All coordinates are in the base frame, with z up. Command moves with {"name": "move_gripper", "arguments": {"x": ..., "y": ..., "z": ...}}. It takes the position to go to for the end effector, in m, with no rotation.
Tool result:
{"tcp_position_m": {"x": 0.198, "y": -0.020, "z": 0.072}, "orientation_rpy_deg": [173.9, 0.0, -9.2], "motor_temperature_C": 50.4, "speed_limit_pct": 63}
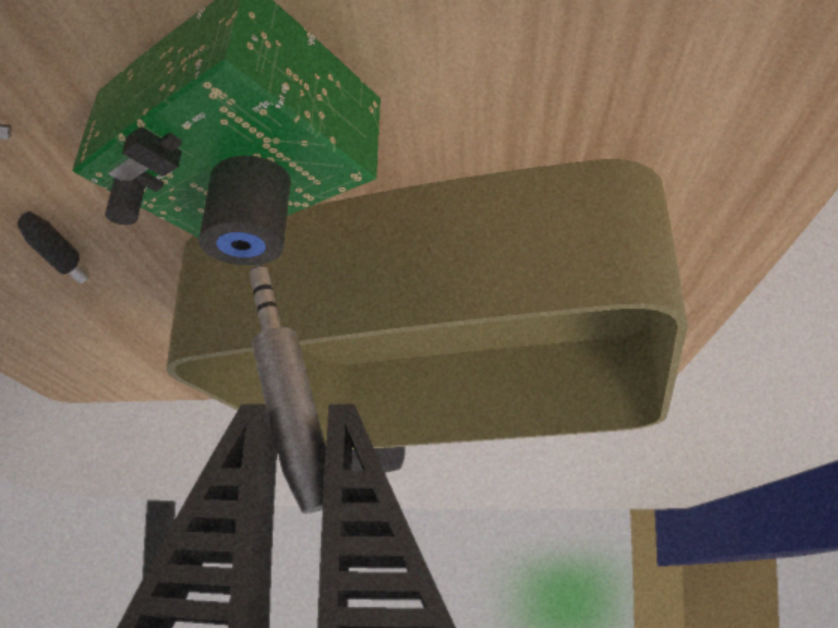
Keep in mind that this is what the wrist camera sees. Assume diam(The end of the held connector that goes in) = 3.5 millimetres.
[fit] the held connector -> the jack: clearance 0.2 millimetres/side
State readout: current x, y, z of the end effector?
{"x": 0.198, "y": -0.020, "z": 0.072}
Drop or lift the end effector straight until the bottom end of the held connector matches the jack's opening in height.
{"name": "move_gripper", "arguments": {"x": 0.198, "y": -0.020, "z": 0.066}}
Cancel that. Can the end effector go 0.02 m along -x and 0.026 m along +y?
{"name": "move_gripper", "arguments": {"x": 0.178, "y": 0.006, "z": 0.072}}
